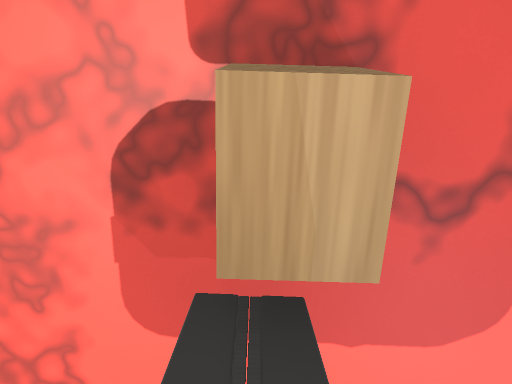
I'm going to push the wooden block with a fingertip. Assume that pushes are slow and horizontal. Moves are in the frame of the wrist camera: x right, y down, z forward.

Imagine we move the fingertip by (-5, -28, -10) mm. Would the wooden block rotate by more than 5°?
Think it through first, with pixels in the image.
The push goes from (248, 334) to (222, 212).
In the image, it goes mostly up.
The center of mass is at (295, 158). Projected to the push's height, it's at (297, 165).
The push's line passes left of the center of mass.
Pushing up, left of the center of mass, turns it clockwise.
Answer: Yes.
